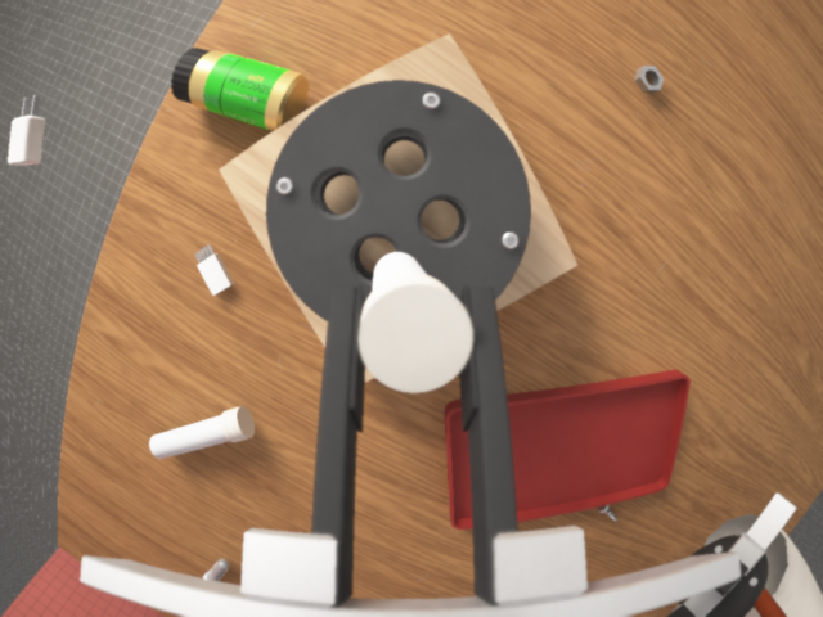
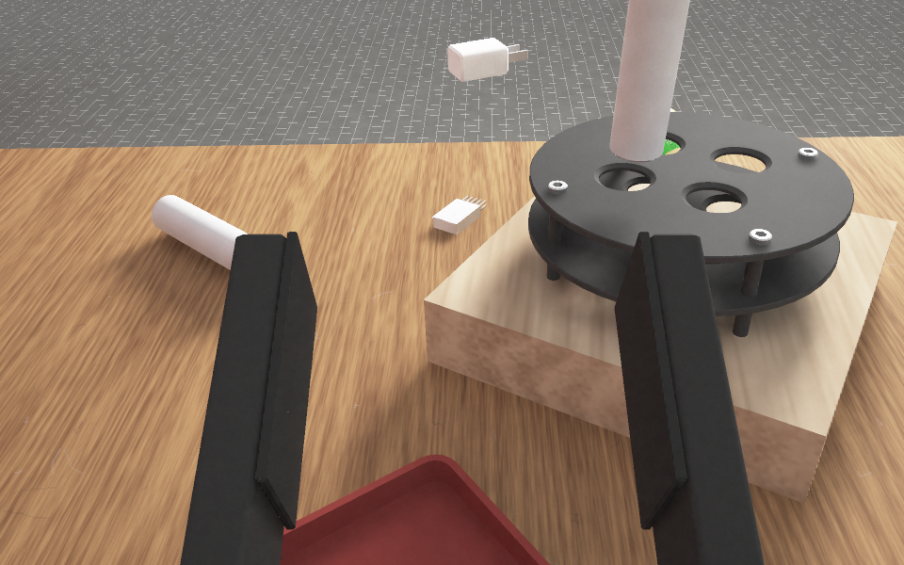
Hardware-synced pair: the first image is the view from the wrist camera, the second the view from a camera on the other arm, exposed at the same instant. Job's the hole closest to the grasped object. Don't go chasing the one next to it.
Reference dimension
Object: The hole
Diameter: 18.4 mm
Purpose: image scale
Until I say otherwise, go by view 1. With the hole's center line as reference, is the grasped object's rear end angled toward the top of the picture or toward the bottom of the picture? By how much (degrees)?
Up, 0.5°
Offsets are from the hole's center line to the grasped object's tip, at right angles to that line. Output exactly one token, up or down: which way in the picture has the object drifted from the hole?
down
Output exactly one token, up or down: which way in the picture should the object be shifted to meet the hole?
up
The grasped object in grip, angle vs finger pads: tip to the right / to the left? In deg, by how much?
Left, 3.4°
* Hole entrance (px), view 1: [375, 259]
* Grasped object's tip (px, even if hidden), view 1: [397, 275]
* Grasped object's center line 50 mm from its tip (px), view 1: [405, 303]
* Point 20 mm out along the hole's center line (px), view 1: [372, 266]
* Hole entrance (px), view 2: [624, 176]
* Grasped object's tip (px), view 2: [635, 150]
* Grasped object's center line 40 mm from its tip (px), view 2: [653, 34]
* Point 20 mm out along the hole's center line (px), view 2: [630, 124]
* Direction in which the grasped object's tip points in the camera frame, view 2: [0.00, 0.80, 0.61]
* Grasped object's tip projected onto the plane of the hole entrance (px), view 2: [631, 189]
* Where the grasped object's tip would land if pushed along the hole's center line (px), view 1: [398, 270]
